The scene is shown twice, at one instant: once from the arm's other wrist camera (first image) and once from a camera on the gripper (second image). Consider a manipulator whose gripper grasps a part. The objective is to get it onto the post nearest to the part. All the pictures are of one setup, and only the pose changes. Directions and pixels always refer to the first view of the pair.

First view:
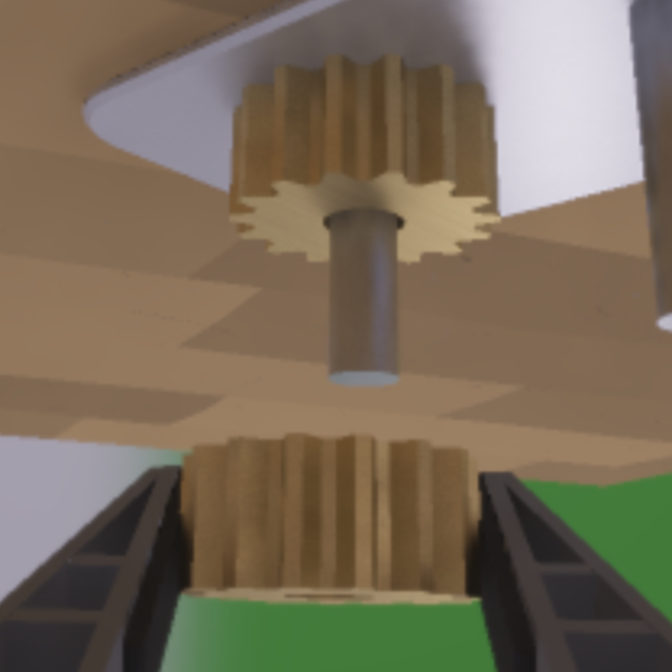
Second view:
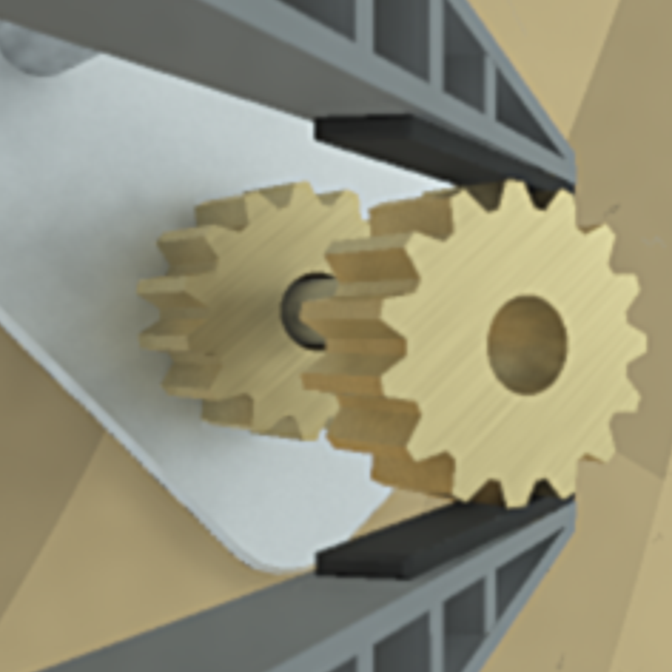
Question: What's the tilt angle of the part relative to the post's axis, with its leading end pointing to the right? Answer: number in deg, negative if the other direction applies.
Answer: 0

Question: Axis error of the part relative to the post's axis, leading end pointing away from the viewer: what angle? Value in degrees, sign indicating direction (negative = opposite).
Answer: 0

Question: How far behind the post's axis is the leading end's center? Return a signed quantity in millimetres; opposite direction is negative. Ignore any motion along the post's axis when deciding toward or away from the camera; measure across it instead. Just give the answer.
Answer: -0.7

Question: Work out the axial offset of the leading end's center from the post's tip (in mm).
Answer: 9.3

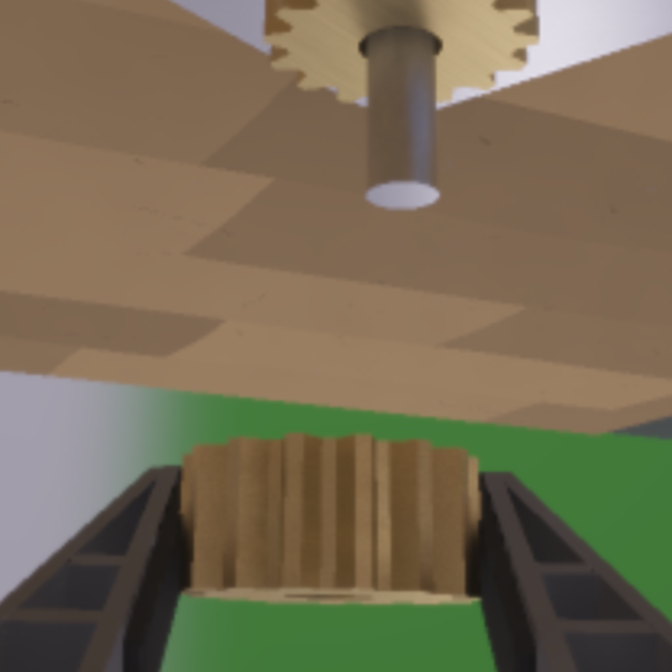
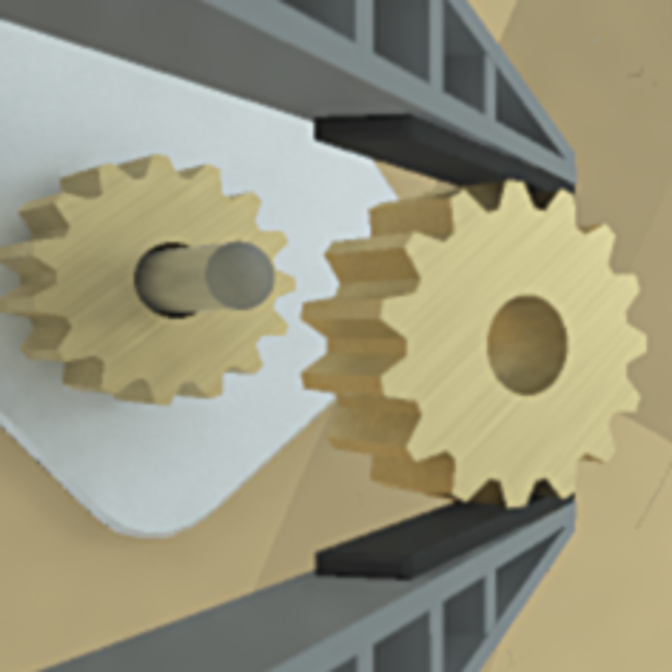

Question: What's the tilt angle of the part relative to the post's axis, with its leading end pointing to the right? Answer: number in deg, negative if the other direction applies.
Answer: 0

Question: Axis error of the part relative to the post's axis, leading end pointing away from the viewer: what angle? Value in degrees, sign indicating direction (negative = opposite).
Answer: 0

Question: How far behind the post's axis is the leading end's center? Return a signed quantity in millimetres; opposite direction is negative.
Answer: 9.0

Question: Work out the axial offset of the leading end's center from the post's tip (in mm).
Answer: 28.0
